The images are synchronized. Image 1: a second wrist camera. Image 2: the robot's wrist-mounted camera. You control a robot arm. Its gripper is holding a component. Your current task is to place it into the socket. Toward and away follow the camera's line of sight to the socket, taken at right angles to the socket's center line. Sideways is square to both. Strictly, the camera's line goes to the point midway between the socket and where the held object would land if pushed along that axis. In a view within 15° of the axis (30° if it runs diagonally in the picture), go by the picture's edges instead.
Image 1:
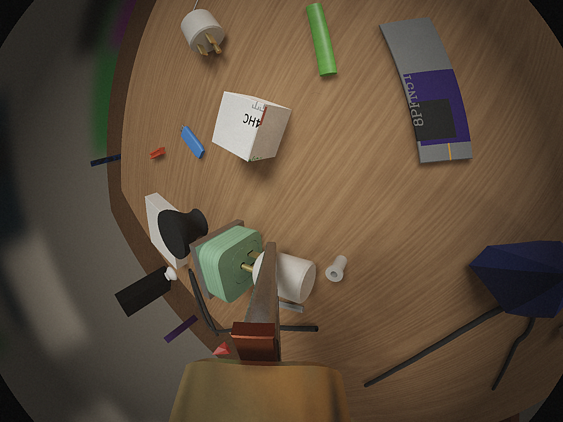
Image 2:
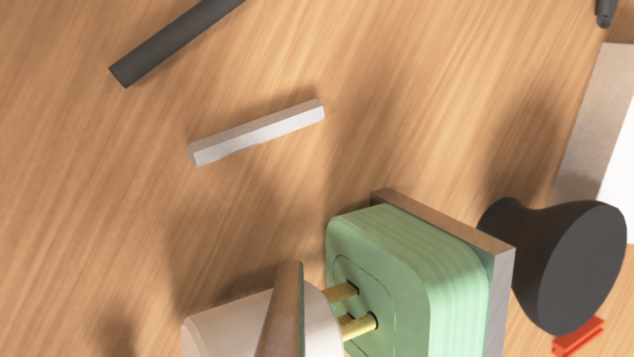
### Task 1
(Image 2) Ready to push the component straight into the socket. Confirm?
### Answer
Yes. It's lined up and straight, so slide it straight in.
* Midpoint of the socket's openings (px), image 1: (247, 262)
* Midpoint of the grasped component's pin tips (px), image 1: (247, 262)
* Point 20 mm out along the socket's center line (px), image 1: (267, 269)
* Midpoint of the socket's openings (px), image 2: (361, 310)
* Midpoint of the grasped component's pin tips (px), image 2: (361, 311)
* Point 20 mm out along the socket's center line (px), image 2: (308, 332)
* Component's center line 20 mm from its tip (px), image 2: (308, 332)
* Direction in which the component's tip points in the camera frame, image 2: [0.86, -0.20, 0.47]
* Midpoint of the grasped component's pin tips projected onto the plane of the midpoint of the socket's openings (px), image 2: (362, 311)
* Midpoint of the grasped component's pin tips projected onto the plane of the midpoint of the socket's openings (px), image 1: (247, 262)
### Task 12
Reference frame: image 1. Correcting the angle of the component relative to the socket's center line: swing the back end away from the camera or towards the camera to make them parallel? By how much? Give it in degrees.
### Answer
0°
